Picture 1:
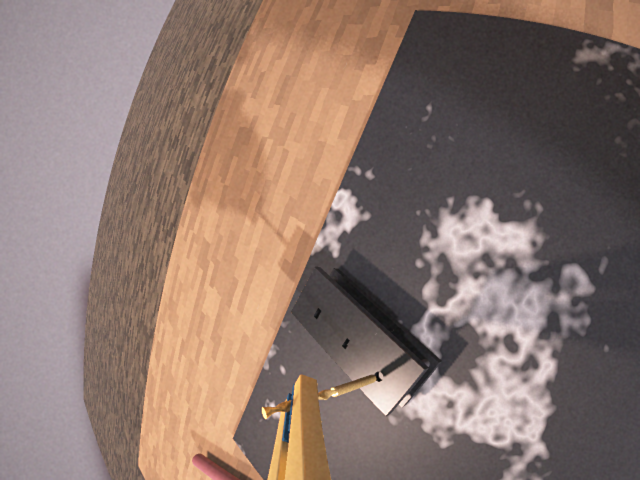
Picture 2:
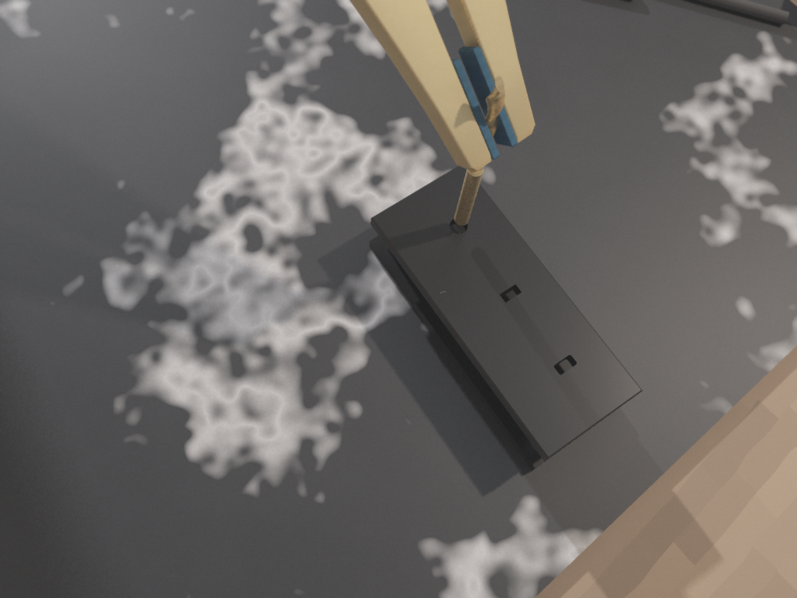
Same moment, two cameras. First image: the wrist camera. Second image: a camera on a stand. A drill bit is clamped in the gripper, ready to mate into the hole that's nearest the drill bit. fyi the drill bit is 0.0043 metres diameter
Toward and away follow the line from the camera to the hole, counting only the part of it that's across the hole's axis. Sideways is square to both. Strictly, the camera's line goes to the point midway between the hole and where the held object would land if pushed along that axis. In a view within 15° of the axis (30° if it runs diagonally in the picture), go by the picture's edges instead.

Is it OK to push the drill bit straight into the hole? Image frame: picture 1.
Yes. It's lined up and straight, so slide it straight in.
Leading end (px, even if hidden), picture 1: (373, 378)
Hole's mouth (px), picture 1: (378, 376)
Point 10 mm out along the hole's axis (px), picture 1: (367, 380)
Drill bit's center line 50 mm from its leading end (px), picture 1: (300, 402)
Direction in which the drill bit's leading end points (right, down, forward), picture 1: [0.66, 0.12, 0.74]
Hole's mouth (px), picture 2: (458, 225)
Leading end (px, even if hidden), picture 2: (461, 219)
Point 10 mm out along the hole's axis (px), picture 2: (462, 210)
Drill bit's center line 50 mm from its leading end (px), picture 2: (487, 128)
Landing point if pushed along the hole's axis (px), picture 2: (459, 226)
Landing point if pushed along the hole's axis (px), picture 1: (378, 376)
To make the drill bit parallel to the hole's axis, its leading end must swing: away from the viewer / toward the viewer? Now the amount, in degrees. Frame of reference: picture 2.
0°
